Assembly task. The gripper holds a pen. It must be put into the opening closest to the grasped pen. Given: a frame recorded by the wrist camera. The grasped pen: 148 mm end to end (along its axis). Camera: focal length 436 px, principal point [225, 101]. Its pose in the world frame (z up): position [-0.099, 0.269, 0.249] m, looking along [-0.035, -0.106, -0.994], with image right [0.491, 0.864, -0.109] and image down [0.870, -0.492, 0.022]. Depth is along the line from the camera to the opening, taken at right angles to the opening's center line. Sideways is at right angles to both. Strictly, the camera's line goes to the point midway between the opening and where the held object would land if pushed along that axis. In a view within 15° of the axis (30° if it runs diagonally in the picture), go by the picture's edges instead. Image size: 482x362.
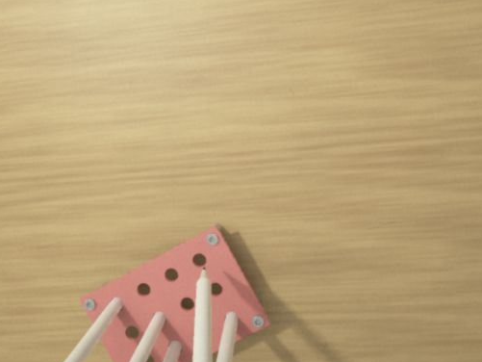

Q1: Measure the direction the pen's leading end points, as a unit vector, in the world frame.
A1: [-0.16, -0.08, -0.98]
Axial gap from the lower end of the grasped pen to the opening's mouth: 16.0 mm
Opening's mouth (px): [199, 260]

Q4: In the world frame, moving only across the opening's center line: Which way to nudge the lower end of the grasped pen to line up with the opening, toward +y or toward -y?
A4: -y

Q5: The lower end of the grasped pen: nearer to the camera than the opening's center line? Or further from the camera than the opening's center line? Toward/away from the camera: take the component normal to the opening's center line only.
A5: Nearer

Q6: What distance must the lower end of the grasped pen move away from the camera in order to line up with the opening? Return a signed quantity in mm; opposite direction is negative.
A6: 4.5

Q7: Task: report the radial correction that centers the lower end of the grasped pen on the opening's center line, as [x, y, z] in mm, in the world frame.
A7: [-0.4, -6.0, 0.0]
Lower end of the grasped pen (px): [204, 267]

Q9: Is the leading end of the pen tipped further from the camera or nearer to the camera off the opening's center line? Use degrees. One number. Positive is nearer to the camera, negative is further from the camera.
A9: 2

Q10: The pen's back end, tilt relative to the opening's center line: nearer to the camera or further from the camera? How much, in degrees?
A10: Further, 2°
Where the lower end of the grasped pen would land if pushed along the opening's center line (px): [208, 256]

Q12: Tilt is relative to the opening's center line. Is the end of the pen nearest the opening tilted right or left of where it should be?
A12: left

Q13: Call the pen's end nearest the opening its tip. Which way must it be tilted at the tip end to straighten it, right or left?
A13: right
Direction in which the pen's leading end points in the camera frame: [-0.04, -0.12, 0.99]
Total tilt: 10°
